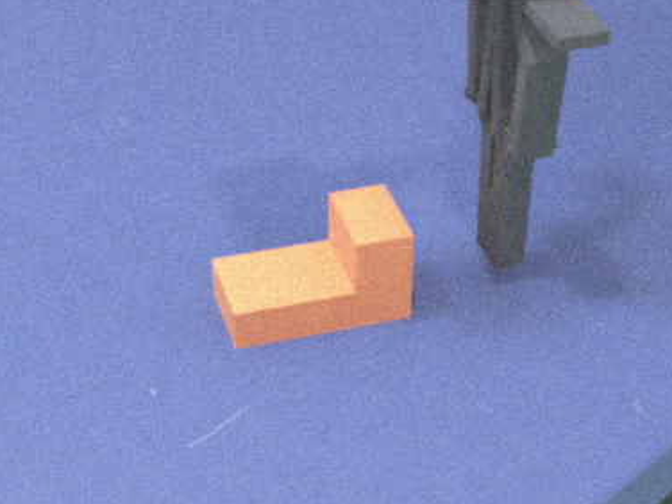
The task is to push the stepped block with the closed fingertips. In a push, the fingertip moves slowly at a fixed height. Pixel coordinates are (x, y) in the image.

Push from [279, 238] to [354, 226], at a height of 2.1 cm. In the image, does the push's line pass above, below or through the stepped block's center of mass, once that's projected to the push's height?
Above it

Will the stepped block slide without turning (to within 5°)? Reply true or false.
false
